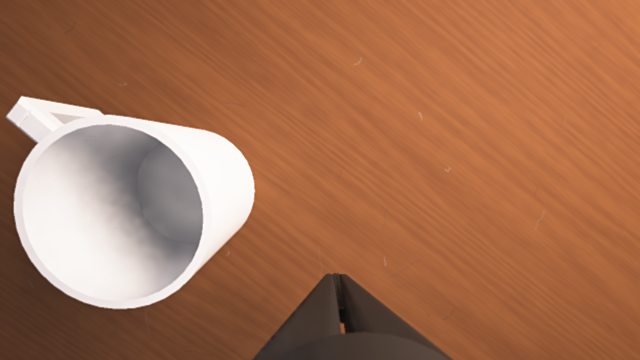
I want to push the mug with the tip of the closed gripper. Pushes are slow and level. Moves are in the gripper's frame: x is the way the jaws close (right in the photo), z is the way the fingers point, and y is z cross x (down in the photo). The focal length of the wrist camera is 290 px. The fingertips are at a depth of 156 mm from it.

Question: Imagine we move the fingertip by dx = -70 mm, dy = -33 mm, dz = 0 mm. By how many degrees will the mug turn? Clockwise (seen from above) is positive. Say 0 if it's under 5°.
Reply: 0
